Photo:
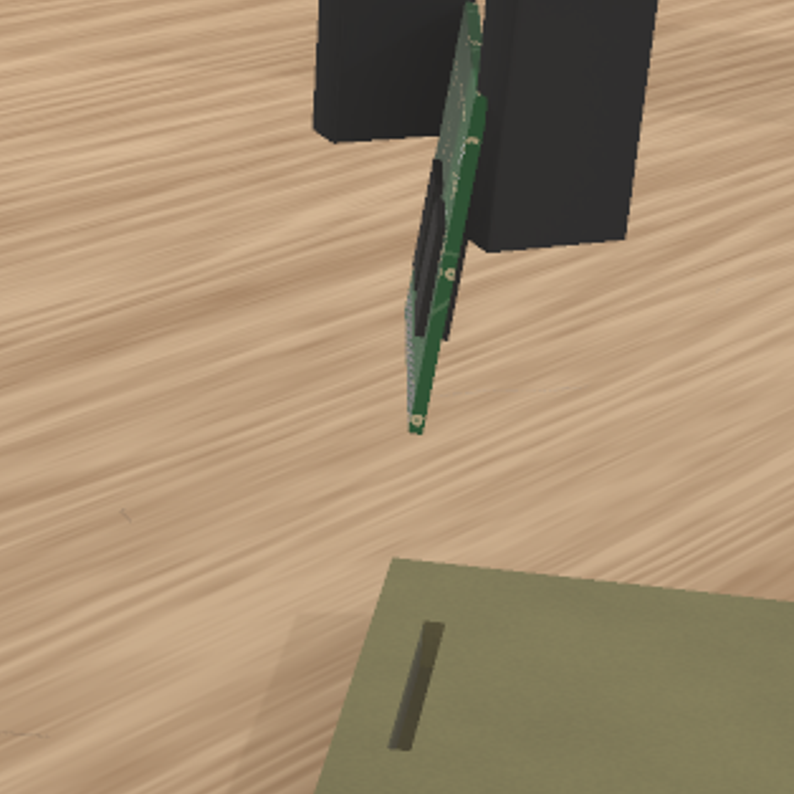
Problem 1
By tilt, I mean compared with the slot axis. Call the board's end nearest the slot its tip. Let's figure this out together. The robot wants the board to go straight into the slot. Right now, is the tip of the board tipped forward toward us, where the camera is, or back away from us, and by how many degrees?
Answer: Back away from us, 3.6 degrees.
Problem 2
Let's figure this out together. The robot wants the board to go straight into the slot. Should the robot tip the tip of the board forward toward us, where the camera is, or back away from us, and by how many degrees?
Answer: Forward toward us, 3.6 degrees.
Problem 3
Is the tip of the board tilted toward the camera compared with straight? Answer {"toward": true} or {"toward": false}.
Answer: {"toward": false}
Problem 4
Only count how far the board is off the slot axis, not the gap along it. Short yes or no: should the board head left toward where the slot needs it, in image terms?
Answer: No
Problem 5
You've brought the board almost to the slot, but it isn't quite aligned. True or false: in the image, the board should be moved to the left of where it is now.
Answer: False
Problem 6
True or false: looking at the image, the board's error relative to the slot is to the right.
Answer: False
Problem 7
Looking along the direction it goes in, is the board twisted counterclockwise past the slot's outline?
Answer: Yes.
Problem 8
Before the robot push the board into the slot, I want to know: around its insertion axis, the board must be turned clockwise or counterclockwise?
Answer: Clockwise
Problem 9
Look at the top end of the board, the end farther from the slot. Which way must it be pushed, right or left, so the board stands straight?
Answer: Left
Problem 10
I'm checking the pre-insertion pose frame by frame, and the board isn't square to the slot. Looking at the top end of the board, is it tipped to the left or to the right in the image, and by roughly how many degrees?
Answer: To the right, about 5.5°
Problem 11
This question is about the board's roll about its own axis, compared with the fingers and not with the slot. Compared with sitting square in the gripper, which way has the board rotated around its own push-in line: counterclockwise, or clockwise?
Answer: It has rotated clockwise, by 26.3 degrees.
